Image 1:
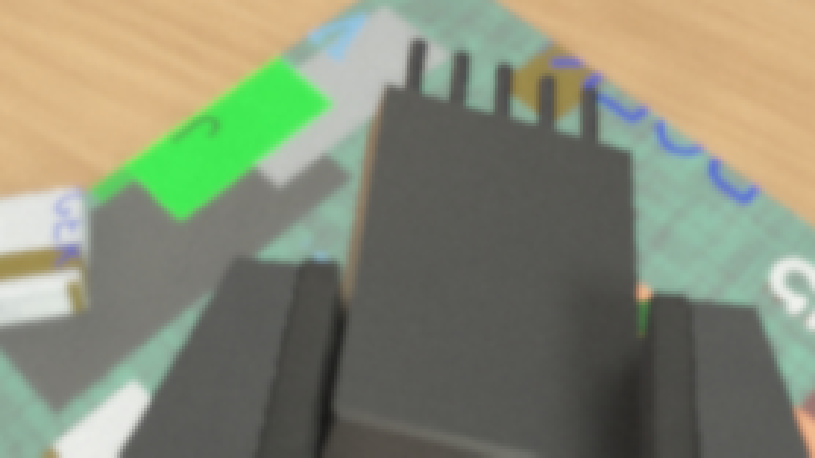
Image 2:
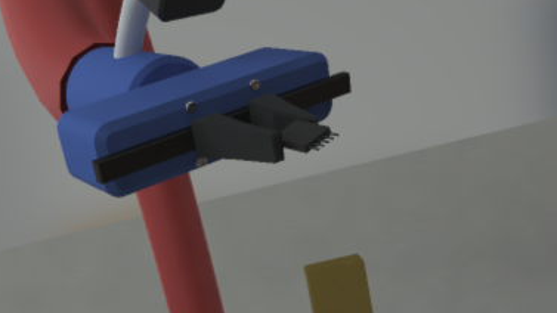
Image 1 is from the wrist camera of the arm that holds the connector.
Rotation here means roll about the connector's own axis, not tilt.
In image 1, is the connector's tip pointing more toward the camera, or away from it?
away

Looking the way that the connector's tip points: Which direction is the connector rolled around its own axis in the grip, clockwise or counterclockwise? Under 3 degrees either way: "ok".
clockwise
